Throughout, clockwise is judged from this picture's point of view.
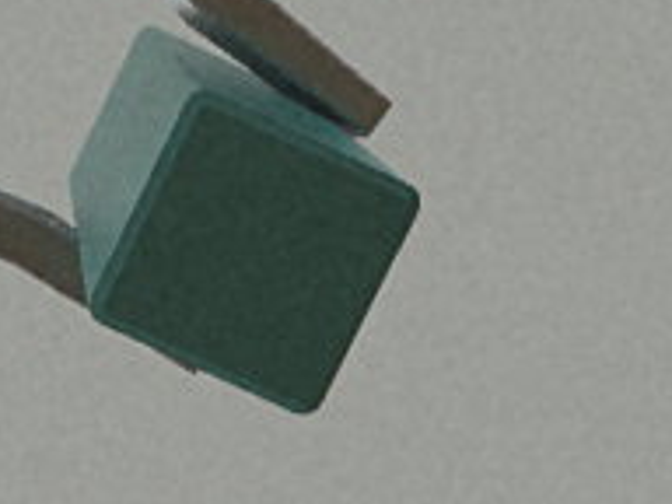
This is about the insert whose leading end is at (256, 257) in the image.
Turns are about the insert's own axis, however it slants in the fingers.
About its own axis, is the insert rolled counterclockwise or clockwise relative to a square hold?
counterclockwise
